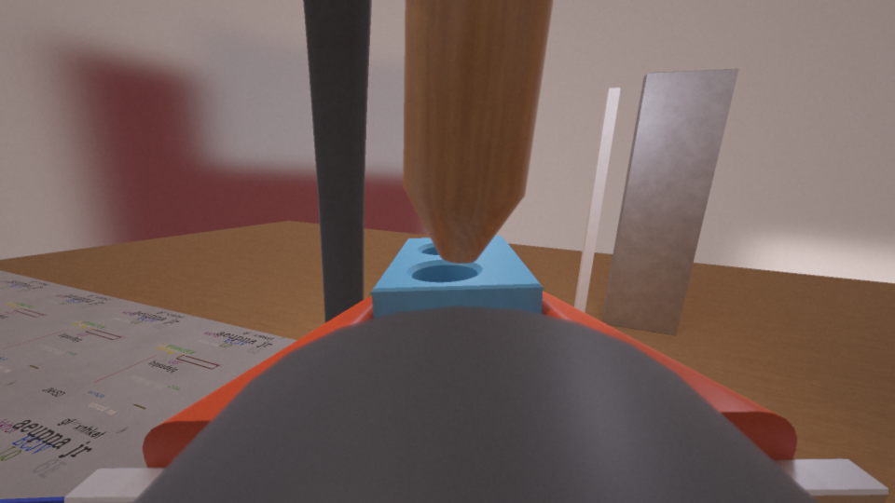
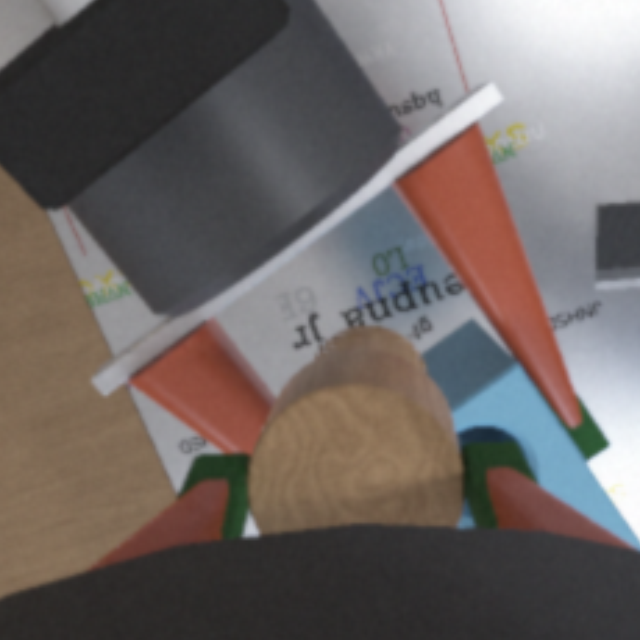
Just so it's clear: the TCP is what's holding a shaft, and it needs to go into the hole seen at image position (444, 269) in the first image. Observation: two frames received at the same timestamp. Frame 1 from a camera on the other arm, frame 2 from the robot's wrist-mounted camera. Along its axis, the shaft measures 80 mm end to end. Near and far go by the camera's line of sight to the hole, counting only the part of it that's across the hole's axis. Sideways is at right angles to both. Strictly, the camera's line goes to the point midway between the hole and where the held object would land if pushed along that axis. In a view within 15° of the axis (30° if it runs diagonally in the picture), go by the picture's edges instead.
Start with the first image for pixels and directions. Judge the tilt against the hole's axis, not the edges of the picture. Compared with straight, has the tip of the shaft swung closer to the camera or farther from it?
farther
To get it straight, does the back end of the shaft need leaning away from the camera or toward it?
Away from the camera
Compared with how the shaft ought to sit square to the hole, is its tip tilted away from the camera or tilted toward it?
Away from the camera
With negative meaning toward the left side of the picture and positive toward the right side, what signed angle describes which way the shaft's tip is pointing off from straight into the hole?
-5.4°
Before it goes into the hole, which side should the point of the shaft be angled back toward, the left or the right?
It should be angled back toward the right.
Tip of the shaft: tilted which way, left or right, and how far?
5.4° to the left
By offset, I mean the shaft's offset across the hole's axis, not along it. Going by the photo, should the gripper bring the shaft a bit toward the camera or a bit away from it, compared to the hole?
A bit away from the camera, 48.9 mm.
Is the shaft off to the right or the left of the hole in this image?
The right
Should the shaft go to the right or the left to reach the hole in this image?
The left
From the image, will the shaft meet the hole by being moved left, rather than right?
Yes
